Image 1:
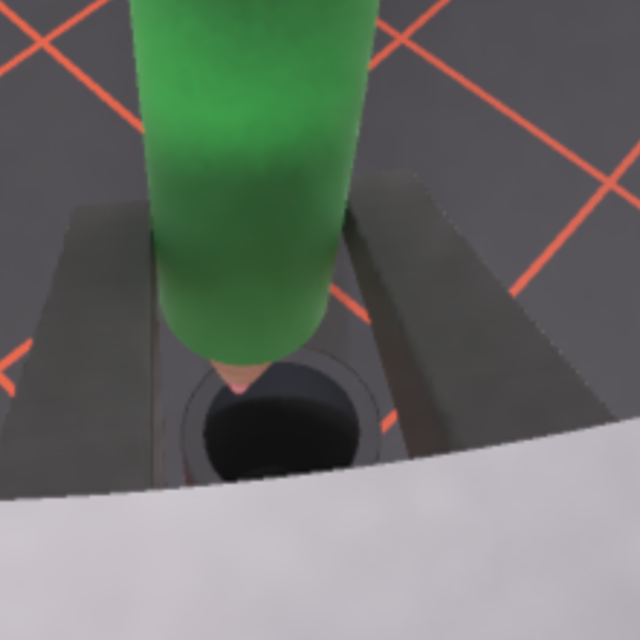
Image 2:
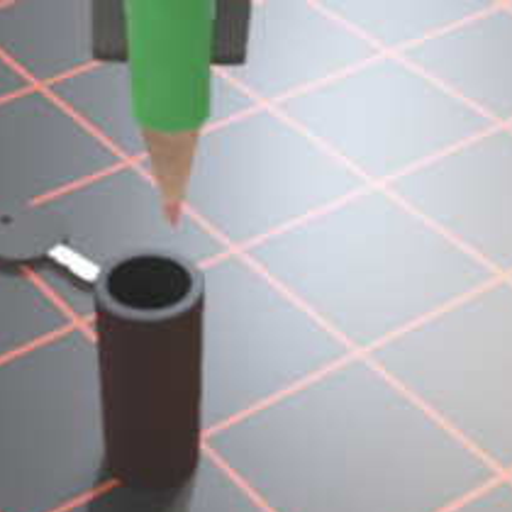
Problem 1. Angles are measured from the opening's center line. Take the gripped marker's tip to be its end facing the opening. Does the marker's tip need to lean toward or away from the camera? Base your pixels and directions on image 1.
It needs to lean toward the camera.
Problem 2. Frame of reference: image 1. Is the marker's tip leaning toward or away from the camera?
It's leaning away from the camera.
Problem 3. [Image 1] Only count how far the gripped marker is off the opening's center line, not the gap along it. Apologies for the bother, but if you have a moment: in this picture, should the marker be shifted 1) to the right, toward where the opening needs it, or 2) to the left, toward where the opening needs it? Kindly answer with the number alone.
1
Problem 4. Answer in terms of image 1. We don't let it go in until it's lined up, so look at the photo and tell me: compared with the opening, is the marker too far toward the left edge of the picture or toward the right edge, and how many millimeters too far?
Toward the left edge, 5.4 mm
